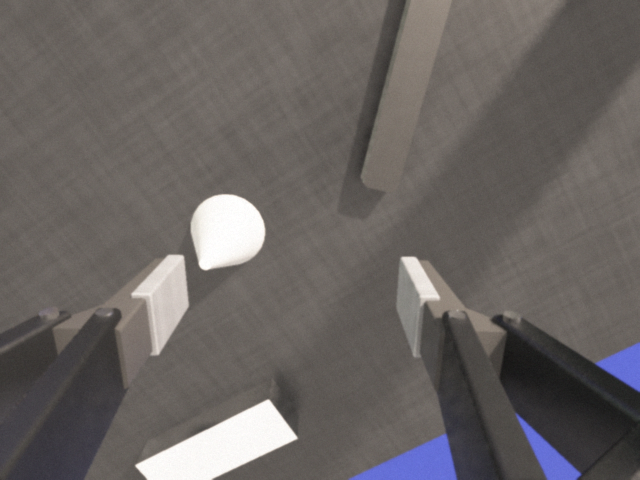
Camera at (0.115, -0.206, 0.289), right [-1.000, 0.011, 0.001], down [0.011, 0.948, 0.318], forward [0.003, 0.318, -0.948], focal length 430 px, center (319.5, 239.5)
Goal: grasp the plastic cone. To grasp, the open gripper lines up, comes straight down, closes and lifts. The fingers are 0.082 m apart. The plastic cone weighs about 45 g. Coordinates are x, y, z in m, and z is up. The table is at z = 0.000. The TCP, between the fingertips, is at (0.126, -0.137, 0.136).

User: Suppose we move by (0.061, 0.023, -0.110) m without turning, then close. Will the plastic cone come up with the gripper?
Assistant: Yes.
